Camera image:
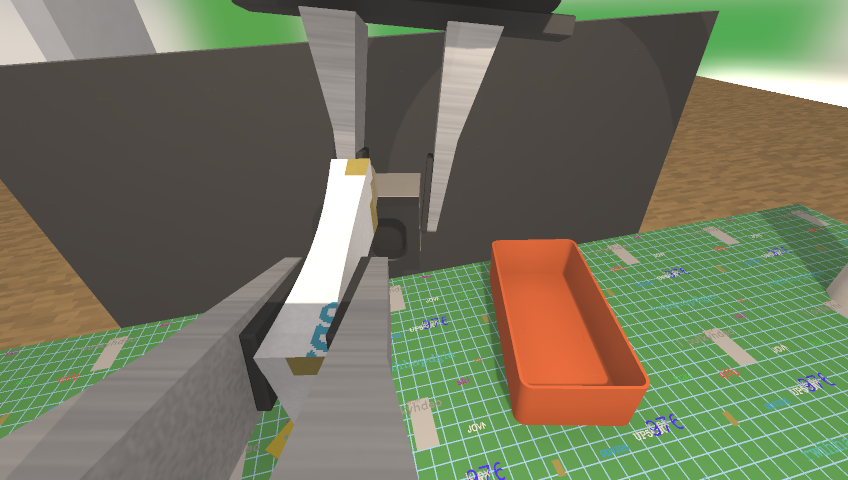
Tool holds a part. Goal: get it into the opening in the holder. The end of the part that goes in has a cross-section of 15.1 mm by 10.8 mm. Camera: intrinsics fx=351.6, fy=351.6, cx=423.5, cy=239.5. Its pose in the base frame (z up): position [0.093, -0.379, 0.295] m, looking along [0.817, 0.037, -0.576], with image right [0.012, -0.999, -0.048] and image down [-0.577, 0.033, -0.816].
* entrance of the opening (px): (388, 240)
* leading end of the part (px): (359, 182)
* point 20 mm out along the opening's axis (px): (381, 276)
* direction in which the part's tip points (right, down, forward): [-0.01, -0.65, 0.76]
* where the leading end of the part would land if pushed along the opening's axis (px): (360, 178)
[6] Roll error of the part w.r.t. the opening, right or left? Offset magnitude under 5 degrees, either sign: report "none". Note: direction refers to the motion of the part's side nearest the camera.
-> none
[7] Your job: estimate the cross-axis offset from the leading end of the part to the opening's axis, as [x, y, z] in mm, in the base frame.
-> [-1.4, -6.3, -22.3]
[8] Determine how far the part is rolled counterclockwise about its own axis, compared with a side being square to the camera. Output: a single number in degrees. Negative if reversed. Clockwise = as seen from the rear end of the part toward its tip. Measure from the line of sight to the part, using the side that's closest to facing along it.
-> 19
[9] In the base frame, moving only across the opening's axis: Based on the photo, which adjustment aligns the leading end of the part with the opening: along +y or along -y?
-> -y
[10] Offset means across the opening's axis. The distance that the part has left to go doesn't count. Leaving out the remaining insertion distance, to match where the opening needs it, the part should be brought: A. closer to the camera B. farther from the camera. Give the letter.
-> B
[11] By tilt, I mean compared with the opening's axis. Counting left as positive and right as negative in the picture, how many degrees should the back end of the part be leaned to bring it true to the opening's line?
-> 4°
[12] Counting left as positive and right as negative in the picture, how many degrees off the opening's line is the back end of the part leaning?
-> -4°
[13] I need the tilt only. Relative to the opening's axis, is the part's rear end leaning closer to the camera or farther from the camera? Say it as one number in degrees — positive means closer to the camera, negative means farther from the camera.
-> -8
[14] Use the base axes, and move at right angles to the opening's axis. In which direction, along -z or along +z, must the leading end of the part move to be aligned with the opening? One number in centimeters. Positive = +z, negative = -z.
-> -2.2
